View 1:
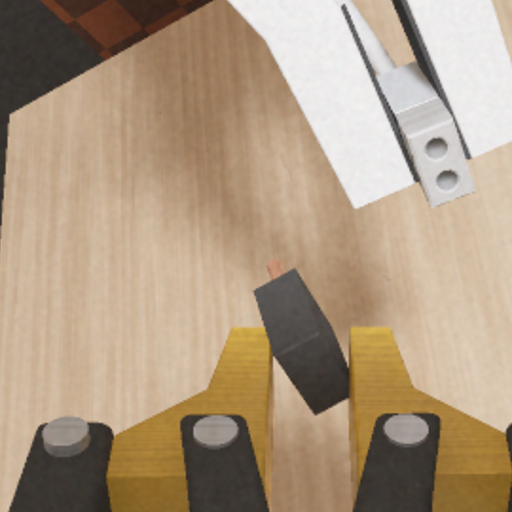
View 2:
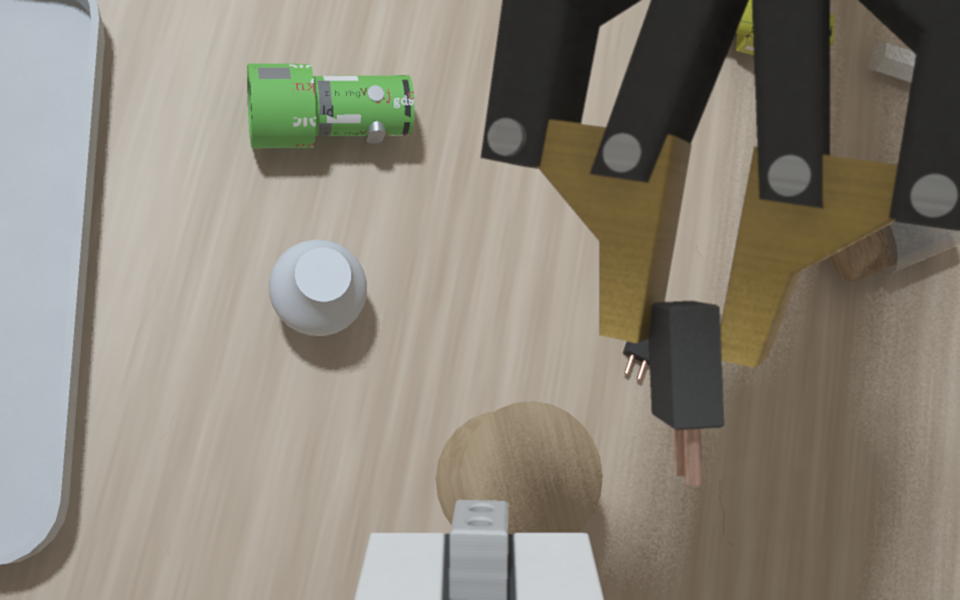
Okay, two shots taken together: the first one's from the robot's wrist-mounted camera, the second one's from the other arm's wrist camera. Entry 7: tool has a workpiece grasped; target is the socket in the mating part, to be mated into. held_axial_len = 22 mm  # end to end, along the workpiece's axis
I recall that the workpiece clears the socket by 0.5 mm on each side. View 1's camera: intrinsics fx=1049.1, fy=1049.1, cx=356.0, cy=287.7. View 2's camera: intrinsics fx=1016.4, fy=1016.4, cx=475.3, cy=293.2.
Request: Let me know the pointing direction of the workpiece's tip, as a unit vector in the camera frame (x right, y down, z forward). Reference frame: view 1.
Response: [-0.25, -0.53, 0.81]
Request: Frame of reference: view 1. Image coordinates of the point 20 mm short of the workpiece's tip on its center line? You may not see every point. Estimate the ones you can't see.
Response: (314, 366)
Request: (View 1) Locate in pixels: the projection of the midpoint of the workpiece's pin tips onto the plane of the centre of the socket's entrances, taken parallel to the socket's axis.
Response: (280, 266)
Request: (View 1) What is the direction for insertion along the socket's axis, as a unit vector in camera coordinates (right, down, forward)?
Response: [-0.16, -0.51, 0.85]
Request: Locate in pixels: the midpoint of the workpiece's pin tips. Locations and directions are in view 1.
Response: (282, 278)
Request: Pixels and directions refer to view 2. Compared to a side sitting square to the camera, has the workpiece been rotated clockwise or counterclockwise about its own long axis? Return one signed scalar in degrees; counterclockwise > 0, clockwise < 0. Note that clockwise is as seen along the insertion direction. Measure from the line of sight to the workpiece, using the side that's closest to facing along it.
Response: 15.3
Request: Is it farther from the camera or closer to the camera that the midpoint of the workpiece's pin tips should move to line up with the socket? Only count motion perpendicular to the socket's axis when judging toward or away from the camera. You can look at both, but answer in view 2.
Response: Closer
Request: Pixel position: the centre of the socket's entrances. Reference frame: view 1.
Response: (442, 165)
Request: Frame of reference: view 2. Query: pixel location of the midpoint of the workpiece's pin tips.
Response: (688, 479)
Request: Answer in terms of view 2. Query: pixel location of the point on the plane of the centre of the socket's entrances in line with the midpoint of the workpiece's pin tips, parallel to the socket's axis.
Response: (687, 506)
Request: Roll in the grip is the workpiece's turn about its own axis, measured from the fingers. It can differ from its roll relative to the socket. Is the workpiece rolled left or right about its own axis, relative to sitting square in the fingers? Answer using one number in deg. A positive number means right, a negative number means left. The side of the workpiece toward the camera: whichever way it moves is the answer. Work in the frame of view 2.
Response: 26.4
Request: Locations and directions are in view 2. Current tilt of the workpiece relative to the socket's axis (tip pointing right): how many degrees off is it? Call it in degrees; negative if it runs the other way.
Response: 4.2
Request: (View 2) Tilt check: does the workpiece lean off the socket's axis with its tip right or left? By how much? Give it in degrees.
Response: Right, 4.2°
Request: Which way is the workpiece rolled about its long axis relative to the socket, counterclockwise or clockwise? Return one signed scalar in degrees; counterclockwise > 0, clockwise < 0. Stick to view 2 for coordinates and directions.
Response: 6.3
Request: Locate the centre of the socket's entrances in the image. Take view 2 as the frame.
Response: (480, 514)
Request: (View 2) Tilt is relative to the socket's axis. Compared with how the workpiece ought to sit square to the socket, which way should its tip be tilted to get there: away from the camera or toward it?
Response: Away from the camera
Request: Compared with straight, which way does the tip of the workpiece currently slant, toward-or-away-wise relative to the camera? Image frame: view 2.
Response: Toward the camera
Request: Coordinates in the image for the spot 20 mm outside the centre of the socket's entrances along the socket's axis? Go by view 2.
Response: (483, 350)
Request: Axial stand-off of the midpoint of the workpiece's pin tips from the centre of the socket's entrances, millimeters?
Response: 3.4 mm
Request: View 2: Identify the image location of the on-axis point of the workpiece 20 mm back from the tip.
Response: (682, 318)
